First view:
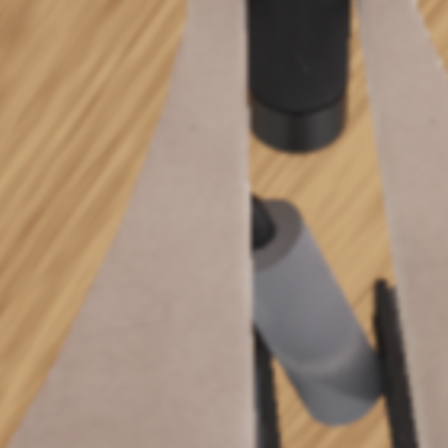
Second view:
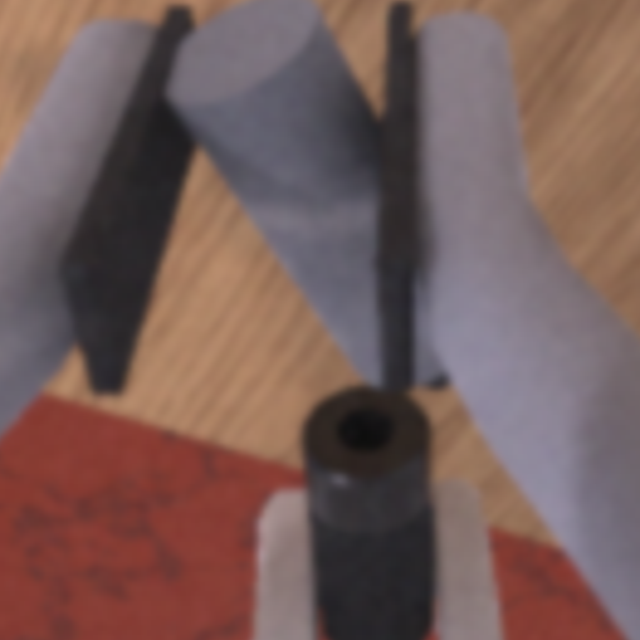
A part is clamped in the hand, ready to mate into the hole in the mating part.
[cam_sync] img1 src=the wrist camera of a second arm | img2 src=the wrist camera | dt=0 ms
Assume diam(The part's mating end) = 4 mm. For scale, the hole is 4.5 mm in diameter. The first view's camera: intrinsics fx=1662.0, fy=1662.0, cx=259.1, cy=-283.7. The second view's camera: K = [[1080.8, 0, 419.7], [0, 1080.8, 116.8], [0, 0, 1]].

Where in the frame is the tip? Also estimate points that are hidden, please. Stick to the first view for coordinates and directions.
x=240, y=202
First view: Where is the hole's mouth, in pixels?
x=296, y=118
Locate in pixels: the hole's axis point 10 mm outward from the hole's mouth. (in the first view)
x=295, y=186
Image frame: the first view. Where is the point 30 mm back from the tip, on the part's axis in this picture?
x=343, y=385
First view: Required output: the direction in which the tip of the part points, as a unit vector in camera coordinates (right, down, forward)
[-0.37, -0.81, -0.46]
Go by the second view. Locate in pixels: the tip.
x=441, y=372
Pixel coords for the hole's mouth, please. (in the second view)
x=365, y=429
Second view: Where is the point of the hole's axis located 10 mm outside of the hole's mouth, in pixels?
x=359, y=334
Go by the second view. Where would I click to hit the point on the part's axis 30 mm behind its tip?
x=241, y=49
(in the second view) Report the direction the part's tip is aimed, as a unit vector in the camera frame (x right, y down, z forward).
[0.38, 0.73, 0.57]
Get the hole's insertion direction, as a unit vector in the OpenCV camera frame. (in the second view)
[0.02, 0.85, 0.53]
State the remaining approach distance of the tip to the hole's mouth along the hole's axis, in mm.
9 mm
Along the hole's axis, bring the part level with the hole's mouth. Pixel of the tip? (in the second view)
x=442, y=456
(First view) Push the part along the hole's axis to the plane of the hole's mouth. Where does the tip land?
x=239, y=142
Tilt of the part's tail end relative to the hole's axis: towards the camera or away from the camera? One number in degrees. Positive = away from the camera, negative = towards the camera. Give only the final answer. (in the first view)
-3
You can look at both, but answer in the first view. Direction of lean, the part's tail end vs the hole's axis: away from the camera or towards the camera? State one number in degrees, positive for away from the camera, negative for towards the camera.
-3
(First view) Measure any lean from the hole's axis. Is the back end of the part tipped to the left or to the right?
right
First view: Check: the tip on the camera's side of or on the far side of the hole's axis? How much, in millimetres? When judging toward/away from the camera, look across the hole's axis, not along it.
camera's side, 3 mm
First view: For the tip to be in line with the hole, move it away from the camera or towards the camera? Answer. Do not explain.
away
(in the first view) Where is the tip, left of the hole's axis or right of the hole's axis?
left
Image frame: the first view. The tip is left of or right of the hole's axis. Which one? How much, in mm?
left, 6 mm
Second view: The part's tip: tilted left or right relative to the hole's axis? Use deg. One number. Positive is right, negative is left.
22
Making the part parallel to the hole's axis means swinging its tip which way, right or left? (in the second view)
left
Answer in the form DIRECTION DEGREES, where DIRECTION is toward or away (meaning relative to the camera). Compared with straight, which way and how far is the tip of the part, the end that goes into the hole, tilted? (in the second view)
away 4
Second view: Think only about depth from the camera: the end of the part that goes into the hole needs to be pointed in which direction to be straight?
Toward the camera
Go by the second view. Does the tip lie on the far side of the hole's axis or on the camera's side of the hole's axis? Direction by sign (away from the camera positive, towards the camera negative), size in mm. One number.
-3
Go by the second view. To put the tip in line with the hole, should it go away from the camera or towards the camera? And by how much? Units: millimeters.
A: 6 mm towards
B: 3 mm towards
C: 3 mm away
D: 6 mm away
C
